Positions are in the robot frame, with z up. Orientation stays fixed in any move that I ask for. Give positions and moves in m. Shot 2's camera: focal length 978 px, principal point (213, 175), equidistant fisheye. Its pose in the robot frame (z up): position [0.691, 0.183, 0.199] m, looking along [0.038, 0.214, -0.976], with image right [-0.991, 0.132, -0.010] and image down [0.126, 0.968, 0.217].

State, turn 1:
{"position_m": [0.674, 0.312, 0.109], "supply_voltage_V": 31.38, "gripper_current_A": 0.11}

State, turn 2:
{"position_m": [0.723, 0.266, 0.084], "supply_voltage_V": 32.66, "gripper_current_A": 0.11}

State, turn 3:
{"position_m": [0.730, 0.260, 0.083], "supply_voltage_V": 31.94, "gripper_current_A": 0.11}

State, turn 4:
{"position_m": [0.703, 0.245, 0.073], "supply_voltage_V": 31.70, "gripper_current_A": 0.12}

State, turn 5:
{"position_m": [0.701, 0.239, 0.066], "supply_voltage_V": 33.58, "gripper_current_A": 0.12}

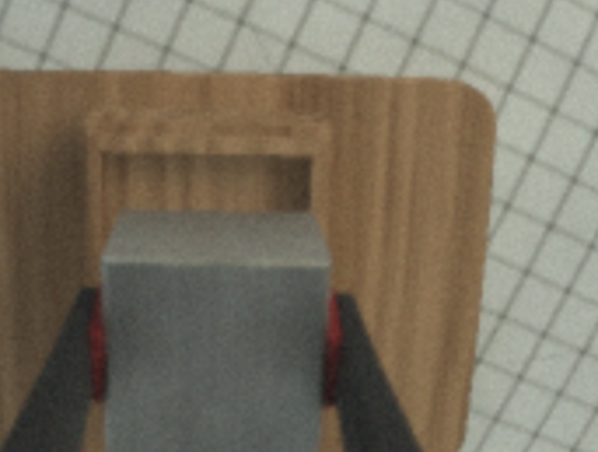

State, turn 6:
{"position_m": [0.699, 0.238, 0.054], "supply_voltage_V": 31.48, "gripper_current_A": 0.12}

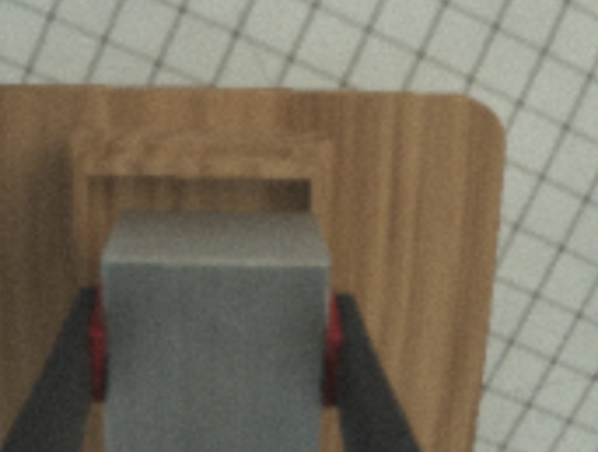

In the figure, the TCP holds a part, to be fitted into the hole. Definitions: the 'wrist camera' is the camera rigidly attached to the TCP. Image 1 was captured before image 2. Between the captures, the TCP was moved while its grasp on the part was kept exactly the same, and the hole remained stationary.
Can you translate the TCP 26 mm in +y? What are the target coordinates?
[0.699, 0.264, 0.054]
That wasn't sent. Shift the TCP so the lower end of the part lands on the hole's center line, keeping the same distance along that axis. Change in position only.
[0.003, -0.001, 0.000]
